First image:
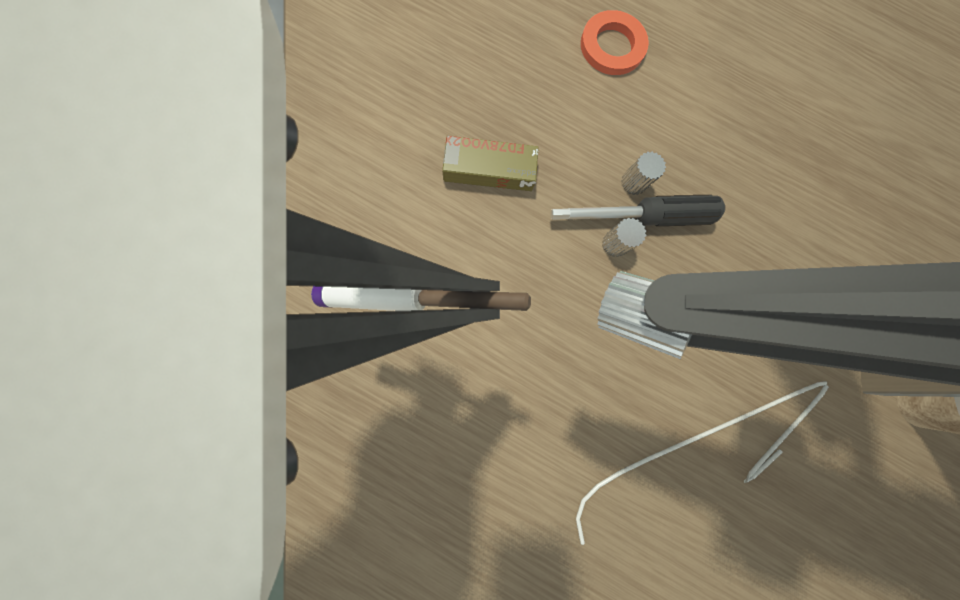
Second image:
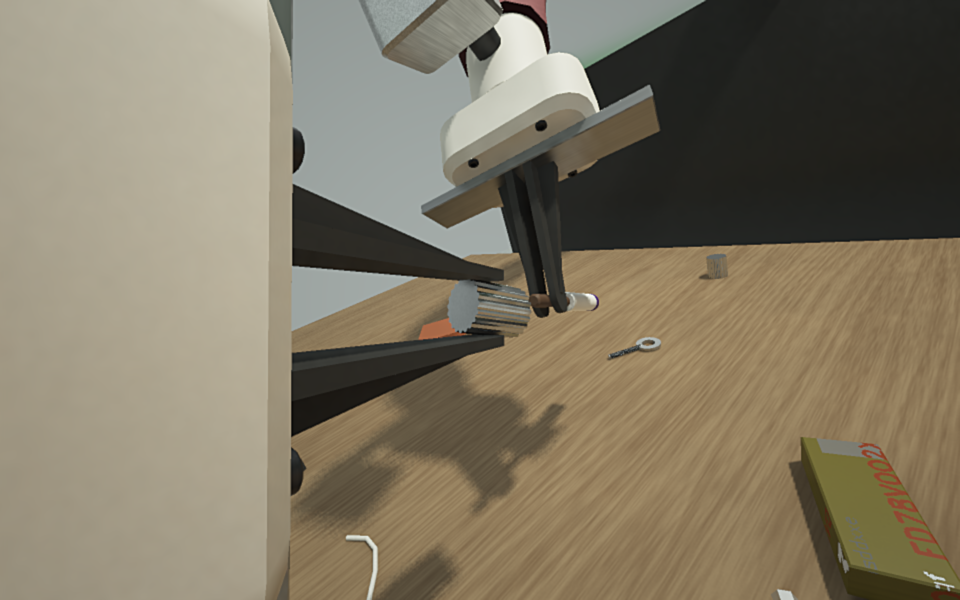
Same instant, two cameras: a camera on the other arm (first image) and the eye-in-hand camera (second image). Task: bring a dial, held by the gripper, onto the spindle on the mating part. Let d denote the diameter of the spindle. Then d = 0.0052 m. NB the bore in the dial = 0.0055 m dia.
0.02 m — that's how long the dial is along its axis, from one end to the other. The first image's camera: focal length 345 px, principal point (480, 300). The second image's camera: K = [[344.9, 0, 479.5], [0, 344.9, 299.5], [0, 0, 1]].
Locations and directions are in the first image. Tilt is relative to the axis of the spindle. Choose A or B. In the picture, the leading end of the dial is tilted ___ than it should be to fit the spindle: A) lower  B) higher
B
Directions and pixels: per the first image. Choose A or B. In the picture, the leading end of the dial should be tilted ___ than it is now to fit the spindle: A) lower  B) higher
A
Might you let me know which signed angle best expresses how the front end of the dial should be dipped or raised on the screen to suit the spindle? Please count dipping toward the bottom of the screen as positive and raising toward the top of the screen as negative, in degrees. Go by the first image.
+17.2°
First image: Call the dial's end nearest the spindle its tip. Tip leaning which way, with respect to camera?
Away from the camera.
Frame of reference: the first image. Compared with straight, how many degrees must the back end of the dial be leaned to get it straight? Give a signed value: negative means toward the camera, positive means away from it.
+12.2°
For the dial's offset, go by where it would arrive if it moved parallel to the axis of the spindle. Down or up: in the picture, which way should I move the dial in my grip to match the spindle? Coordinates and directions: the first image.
down
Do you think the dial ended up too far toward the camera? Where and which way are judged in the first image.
No
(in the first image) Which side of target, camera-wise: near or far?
Far.
